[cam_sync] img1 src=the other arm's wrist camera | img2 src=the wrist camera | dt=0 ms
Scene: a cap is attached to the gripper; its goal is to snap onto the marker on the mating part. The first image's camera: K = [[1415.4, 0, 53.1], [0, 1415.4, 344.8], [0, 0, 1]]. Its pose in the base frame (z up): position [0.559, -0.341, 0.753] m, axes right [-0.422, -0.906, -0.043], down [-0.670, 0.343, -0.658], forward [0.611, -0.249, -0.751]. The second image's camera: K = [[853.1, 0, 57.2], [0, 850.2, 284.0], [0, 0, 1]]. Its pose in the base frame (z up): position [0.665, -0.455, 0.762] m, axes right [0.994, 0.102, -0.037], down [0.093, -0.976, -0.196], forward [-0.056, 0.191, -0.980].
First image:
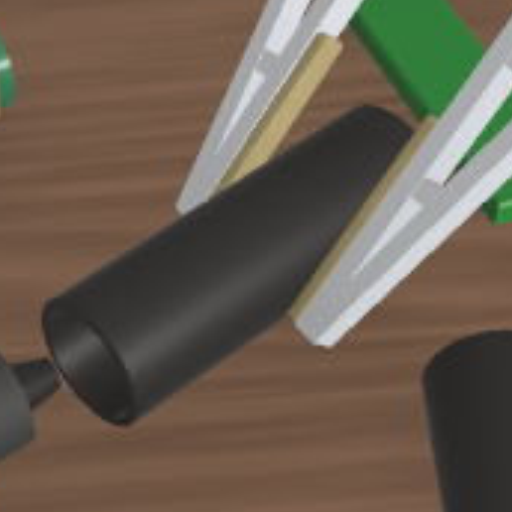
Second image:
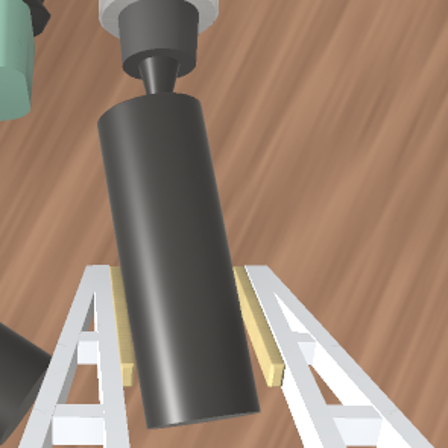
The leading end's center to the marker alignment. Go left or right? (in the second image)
Right
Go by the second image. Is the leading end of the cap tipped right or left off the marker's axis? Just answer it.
Left
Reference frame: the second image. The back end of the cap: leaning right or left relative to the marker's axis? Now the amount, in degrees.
9 degrees right
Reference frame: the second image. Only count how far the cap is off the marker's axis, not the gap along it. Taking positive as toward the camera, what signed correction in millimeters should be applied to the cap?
-1.5 mm
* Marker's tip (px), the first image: [52, 373]
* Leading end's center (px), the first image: [87, 364]
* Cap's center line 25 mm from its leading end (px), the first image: [224, 273]
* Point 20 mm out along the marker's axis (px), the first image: [177, 313]
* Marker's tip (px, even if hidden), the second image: [159, 97]
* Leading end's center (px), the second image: [148, 115]
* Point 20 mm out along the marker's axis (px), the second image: [161, 198]
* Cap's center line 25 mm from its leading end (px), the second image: [171, 241]
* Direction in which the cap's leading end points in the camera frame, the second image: [-0.14, -0.97, 0.21]
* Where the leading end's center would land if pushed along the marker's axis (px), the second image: [148, 94]
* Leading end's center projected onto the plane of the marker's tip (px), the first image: [60, 377]
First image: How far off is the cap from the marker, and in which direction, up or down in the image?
1.0 mm down
